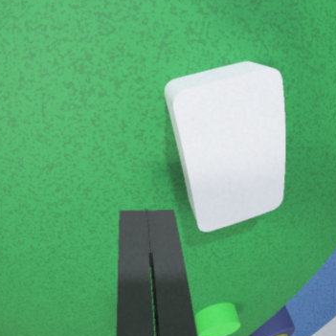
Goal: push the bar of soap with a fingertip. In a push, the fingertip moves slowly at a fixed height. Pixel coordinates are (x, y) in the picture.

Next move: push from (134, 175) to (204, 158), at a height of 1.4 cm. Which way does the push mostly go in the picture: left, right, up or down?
right

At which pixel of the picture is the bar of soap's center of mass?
(231, 150)

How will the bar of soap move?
It slides along with almost no turn.
